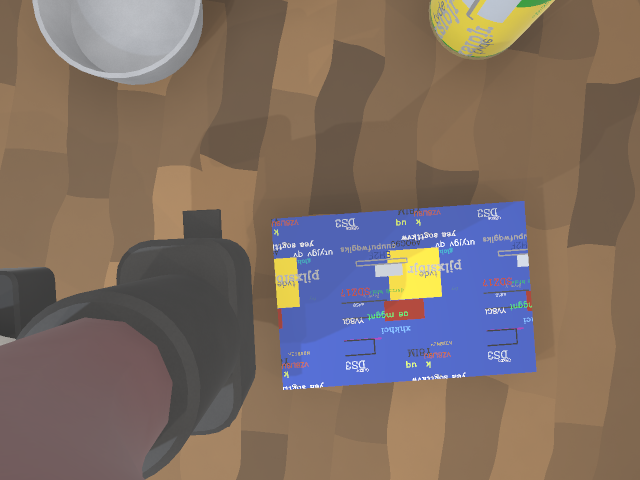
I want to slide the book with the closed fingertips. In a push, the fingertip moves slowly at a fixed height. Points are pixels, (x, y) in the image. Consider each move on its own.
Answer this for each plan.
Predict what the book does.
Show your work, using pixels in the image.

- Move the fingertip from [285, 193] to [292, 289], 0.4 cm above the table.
Center of mass: [401, 293]
Looking along the push, its line passes 8.2 cm right of the center of mass.
Pushing on the right turns it counterclockwise.
Answer: It slides, and turns counterclockwise by about 30° (seen from above).

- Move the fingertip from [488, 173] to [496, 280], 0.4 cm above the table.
Center of mass: [401, 293]
Looking along the push, its line passes 7.4 cm left of the center of mass.
Pushing on the left turns it clockwise.
Answer: It slides, and turns clockwise by about 30° (seen from above).

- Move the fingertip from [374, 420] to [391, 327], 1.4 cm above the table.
Center of mass: [401, 293]
Looking along the push, its line passes 0.3 cm left of the center of mass.
That leaves almost no lever to turn it.
Answer: It slides along with almost no turn.

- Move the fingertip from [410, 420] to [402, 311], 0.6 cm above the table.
Center of mass: [401, 293]
The line of the push goes through the center of mass.
That leaves almost no lever to turn it.
Answer: It slides along with almost no turn.

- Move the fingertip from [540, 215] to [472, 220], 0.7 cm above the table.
Center of mass: [401, 293]
Looking along the push, its line passes 5.1 cm right of the center of mass.
Pushing on the right turns it counterclockwise.
Answer: It slides, and turns counterclockwise by about 10° (seen from above).
